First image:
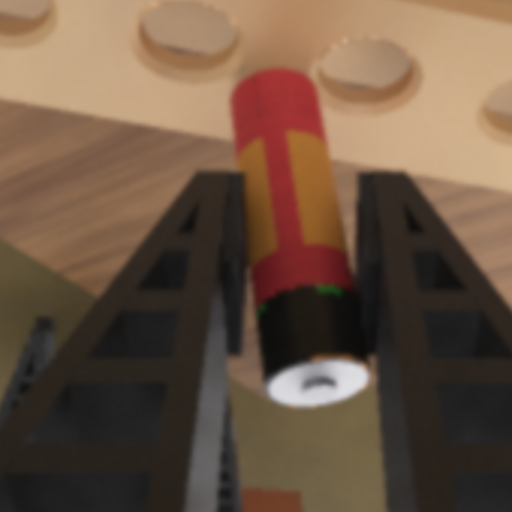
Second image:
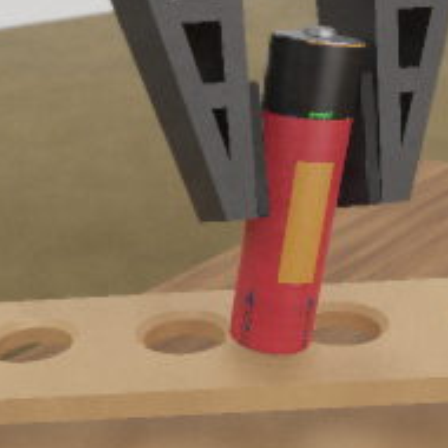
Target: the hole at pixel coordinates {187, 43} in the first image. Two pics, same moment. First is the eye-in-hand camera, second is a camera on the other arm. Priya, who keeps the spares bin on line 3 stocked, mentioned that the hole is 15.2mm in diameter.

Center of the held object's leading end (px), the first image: [273, 97]
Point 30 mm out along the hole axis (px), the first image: [163, 204]
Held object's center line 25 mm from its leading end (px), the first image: [293, 225]
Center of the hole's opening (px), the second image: [183, 330]
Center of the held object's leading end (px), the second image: [269, 338]
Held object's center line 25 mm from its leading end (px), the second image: [291, 199]
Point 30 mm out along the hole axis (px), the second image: [172, 170]
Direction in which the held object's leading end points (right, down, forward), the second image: [-0.10, 0.89, 0.44]
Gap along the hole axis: 1.2 mm
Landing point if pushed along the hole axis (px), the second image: [269, 344]
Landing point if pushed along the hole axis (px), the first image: [274, 91]

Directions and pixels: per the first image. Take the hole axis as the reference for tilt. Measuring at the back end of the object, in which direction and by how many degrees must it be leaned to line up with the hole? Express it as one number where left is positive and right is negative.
+9.5°

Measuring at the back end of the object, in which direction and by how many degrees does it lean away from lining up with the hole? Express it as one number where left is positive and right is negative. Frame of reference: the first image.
-9.5°

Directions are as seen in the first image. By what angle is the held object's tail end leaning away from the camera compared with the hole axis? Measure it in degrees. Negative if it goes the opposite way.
-1.3

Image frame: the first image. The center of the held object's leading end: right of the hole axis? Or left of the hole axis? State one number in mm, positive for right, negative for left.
+14.2

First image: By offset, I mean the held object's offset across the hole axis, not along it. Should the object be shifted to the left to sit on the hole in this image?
Yes

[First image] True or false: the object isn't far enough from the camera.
False

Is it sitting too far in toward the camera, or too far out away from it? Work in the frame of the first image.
Too far out away from it

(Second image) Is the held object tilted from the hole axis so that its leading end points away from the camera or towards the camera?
Towards

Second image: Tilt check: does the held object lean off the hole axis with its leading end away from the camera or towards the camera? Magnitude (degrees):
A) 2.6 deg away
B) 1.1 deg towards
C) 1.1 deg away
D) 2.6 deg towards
D

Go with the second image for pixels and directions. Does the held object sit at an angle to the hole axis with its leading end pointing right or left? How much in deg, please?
9.2 deg left
